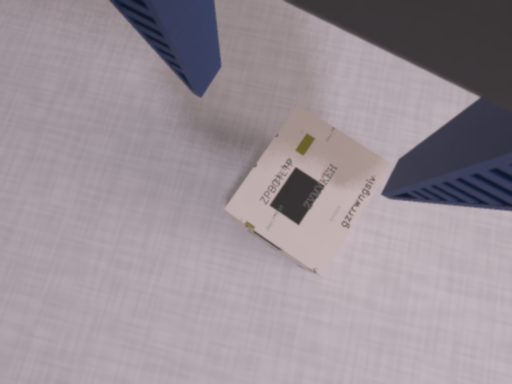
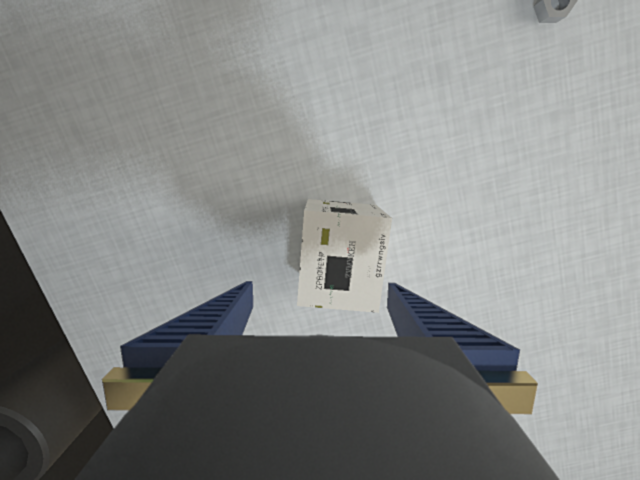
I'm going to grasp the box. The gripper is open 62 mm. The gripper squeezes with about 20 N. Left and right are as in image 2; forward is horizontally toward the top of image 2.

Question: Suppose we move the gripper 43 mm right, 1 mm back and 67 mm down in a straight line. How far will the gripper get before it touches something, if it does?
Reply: About 61 mm
